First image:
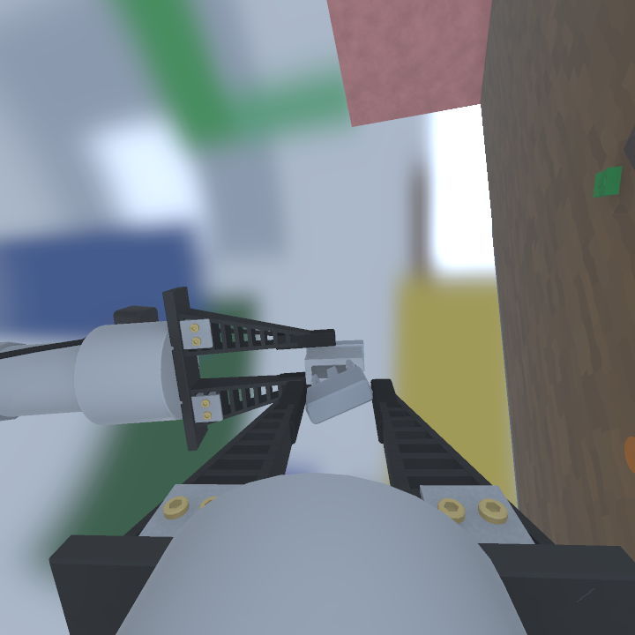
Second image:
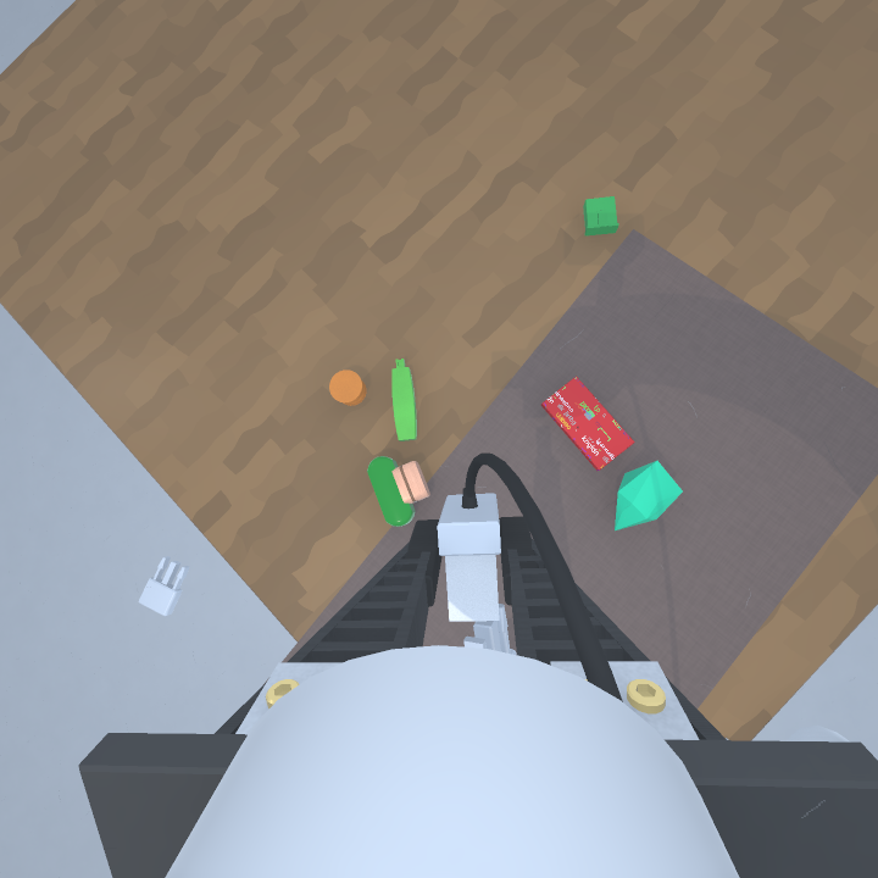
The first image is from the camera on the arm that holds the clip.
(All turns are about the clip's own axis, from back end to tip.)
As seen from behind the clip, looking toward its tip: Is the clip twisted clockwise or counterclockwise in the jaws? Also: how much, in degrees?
counterclockwise, 21°

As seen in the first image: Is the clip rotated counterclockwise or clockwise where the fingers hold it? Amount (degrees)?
counterclockwise, 21°

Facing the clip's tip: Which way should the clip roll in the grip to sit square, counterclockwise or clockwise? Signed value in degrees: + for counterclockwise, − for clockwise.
21
